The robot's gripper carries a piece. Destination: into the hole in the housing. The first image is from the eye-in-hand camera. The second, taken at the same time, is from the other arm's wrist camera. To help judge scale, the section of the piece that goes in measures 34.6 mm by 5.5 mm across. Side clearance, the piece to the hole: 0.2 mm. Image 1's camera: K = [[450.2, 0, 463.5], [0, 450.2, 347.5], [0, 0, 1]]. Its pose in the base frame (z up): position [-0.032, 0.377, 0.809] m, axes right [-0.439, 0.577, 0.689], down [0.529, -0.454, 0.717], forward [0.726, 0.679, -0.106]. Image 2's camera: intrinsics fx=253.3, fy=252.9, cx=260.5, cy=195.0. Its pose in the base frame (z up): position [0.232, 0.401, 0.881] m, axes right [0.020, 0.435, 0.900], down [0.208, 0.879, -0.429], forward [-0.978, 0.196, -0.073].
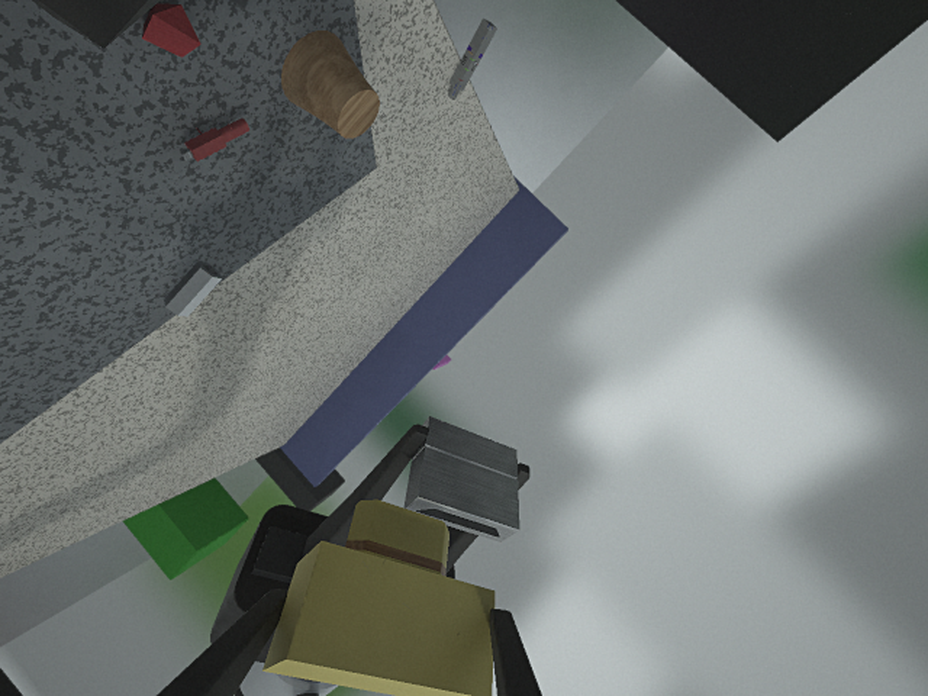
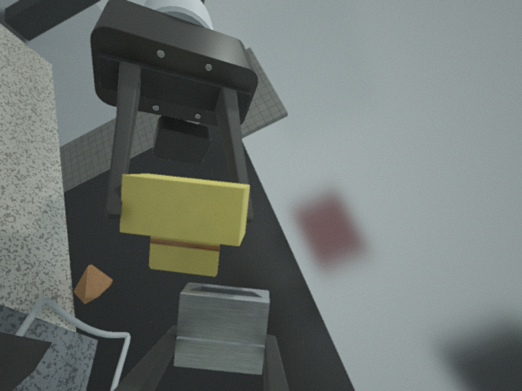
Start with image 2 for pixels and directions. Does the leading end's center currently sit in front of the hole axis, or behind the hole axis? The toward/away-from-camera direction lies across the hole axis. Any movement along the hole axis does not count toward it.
Behind
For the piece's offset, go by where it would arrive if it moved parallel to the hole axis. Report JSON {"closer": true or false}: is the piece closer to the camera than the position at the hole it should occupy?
{"closer": false}
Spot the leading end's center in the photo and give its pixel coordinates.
(184, 270)
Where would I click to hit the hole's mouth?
(226, 291)
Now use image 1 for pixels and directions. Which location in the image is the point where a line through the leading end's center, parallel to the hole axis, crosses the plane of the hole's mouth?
(411, 496)
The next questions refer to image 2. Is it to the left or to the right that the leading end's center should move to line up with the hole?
Right
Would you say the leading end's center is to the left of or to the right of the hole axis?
Left
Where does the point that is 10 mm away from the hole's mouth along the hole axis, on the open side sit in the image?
(228, 271)
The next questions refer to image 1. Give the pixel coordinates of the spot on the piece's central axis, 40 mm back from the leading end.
(383, 657)
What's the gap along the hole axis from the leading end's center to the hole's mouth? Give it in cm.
0.6 cm
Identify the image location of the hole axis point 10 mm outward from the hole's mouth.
(460, 549)
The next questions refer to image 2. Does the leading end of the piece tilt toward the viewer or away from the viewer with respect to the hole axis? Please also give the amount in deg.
Away, 3°
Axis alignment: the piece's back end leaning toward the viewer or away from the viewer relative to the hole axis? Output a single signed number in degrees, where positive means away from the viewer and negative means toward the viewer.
-3
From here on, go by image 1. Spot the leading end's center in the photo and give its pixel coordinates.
(408, 513)
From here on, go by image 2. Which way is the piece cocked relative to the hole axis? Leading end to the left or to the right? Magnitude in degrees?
0°
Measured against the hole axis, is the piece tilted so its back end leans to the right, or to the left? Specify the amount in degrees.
0°
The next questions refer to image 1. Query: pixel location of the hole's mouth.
(462, 521)
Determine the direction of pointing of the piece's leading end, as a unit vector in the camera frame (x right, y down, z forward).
[0.08, -0.71, 0.70]
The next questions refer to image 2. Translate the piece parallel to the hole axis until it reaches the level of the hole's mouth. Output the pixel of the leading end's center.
(183, 282)
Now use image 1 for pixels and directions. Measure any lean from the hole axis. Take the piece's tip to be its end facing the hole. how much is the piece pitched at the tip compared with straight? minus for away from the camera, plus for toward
+3°
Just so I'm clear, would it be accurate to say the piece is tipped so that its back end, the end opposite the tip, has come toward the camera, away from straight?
No
